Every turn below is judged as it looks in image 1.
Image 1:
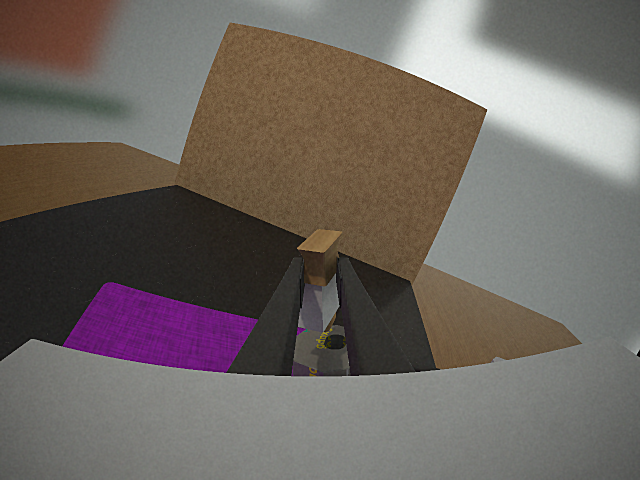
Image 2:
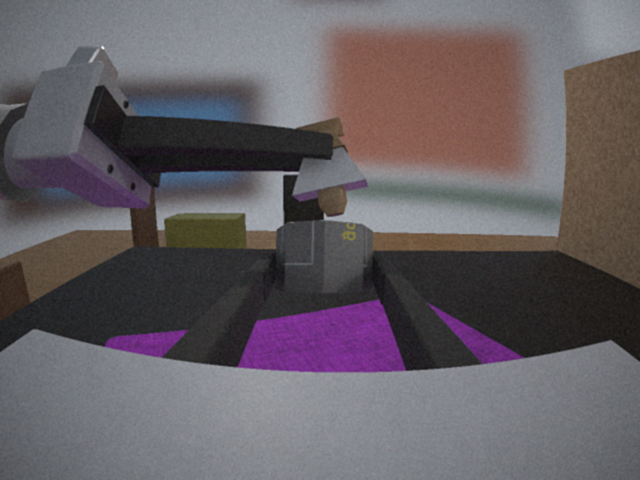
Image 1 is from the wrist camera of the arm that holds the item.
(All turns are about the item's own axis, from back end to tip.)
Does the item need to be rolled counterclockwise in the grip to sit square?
Yes
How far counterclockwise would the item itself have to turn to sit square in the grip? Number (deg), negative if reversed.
22
